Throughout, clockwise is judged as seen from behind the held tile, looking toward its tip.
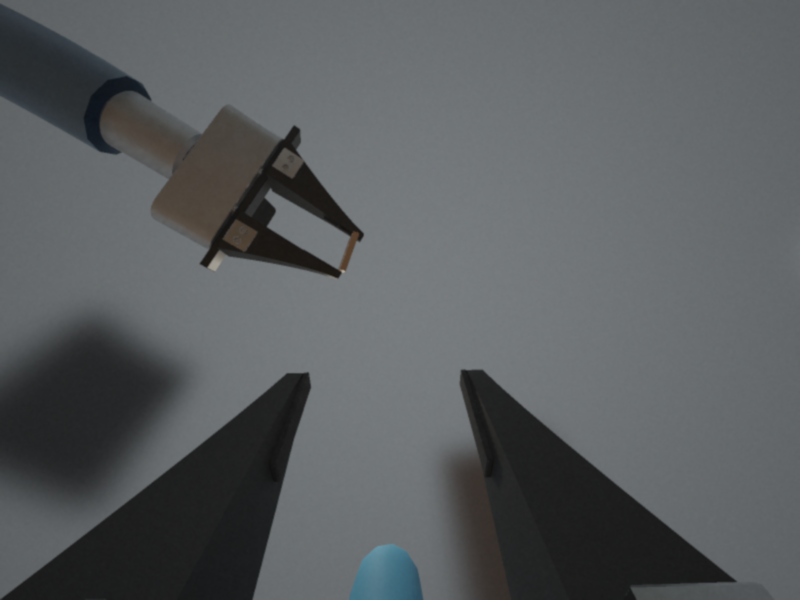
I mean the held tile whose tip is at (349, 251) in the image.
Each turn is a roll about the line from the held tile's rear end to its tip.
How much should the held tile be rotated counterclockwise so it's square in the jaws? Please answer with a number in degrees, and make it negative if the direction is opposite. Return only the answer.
11

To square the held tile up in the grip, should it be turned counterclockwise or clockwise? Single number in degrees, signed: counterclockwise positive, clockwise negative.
11
